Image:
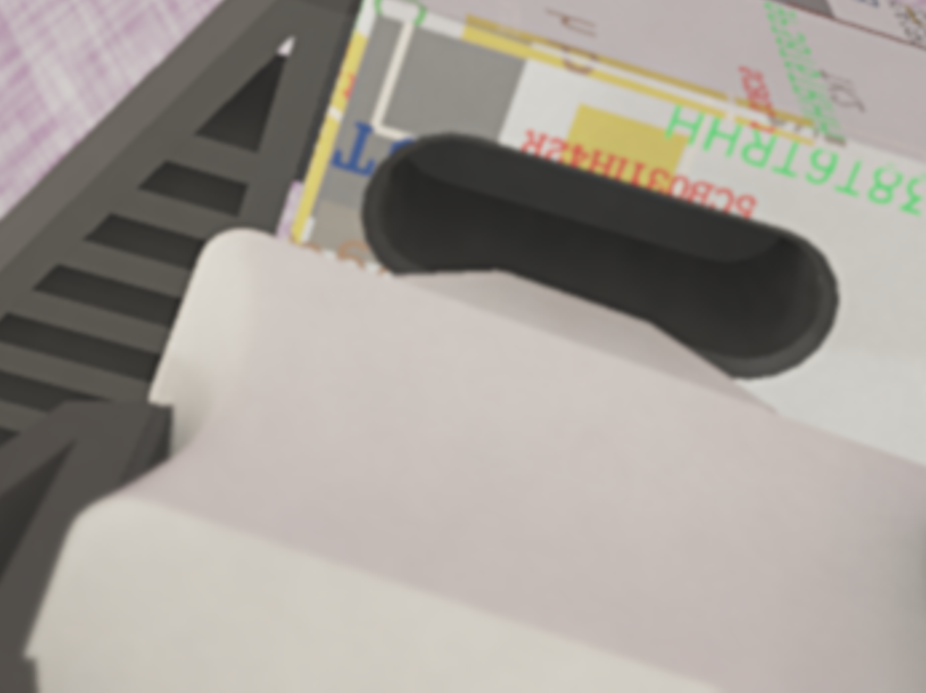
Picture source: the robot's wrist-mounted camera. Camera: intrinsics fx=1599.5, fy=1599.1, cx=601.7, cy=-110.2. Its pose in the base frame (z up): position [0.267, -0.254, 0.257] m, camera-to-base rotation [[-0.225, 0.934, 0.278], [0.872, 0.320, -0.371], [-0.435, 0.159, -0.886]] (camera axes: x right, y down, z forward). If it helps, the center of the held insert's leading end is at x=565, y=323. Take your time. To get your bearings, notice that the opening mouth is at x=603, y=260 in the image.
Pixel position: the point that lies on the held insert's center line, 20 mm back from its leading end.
x=560, y=527
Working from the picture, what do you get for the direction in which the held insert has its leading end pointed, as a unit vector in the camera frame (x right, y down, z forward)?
[-0.01, -0.27, 0.96]
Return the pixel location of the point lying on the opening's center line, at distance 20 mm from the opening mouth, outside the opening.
x=615, y=452
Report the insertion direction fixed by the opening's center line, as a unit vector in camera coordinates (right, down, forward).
[-0.03, -0.29, 0.96]
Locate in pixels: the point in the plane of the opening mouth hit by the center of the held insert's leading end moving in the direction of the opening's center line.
x=565, y=296
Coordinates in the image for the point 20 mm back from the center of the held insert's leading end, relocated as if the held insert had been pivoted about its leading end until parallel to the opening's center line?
x=568, y=535
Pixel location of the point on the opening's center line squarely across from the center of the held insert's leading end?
x=605, y=286
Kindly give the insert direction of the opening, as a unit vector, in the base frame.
[0.00, -0.47, -0.88]
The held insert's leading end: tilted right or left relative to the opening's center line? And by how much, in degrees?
1° right
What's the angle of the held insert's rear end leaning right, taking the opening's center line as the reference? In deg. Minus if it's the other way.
-1
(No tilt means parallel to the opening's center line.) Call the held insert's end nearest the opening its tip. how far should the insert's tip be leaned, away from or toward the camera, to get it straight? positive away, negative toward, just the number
-2°
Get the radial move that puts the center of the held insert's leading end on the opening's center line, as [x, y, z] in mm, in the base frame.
[-3.1, 1.7, -0.9]
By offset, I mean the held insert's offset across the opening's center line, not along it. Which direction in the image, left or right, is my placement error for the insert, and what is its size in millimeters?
Left, 2.6 mm
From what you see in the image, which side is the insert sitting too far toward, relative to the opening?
The left
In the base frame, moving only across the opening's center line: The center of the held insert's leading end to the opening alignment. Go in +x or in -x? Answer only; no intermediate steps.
-x
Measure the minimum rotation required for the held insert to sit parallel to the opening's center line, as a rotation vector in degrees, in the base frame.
[-1, 1, -1]
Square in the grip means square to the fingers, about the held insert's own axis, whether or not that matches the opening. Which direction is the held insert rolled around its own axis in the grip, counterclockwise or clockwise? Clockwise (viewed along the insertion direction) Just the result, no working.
clockwise
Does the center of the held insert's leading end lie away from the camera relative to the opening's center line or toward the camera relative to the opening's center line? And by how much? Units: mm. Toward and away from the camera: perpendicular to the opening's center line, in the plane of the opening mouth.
2.5 mm away
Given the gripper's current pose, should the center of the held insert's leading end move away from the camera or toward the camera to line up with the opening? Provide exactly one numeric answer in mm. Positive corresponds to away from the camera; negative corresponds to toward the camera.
-2.5
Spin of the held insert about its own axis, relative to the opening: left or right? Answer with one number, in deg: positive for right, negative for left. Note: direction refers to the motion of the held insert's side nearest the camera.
3
